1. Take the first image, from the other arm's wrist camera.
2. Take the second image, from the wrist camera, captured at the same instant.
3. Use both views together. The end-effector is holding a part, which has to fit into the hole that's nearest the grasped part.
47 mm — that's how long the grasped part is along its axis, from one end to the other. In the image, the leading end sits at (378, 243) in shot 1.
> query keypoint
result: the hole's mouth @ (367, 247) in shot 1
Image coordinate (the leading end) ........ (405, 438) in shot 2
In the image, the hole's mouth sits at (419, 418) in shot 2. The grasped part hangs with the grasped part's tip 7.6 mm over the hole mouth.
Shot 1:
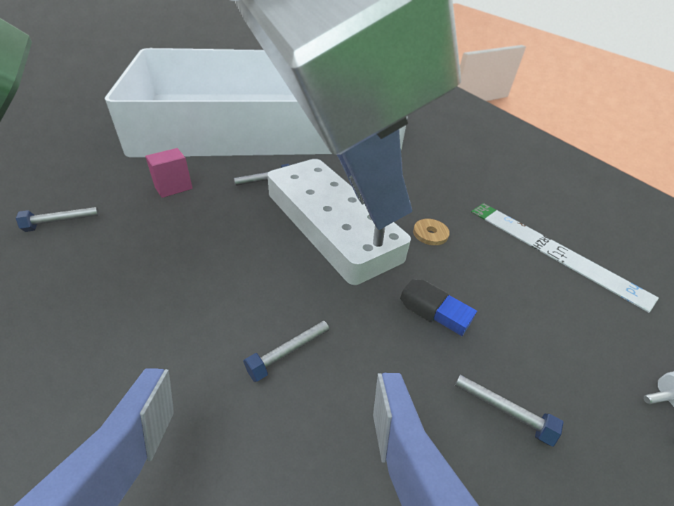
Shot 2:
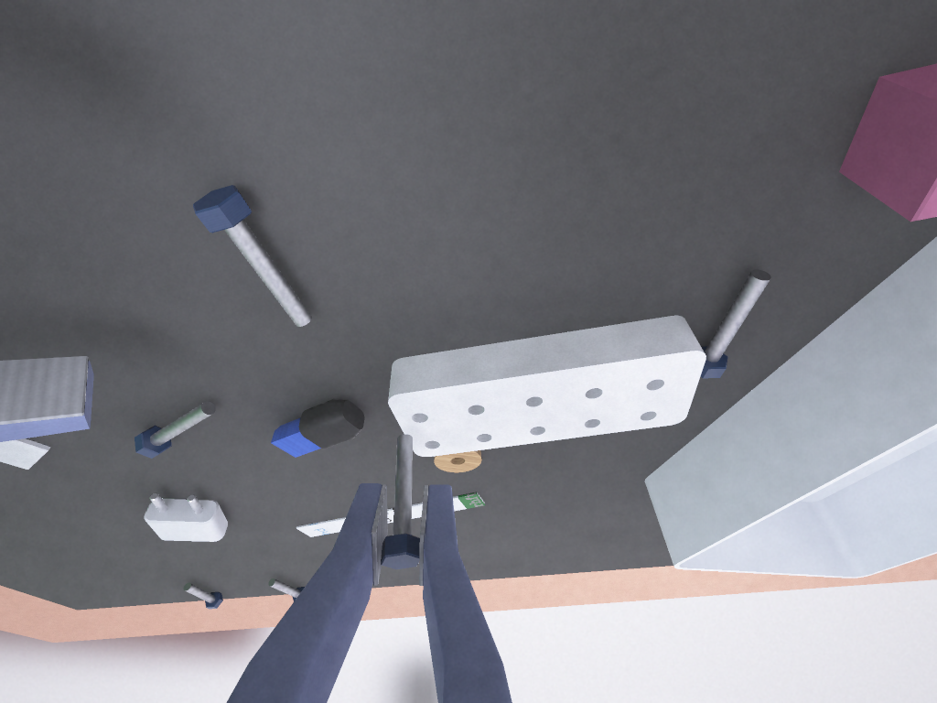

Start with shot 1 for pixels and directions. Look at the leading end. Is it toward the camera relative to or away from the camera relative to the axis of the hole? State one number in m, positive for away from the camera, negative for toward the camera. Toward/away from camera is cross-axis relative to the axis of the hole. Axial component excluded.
-0.0032
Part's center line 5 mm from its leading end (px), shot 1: (378, 237)
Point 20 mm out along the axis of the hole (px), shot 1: (371, 222)
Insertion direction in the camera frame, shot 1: [-0.05, 0.73, 0.68]
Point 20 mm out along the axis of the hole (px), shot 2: (417, 462)
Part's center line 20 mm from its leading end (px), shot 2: (403, 484)
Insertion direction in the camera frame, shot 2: [-0.04, -0.73, 0.69]
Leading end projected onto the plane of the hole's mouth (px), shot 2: (406, 422)
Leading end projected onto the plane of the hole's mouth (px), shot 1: (376, 252)

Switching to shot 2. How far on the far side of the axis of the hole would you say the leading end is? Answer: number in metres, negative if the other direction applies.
+0.0036

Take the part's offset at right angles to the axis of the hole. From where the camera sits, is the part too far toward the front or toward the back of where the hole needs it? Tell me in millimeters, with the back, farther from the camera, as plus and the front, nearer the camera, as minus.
+3.6 mm

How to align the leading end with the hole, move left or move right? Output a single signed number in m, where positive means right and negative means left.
+0.0055

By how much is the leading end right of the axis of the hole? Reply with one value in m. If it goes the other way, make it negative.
-0.0055
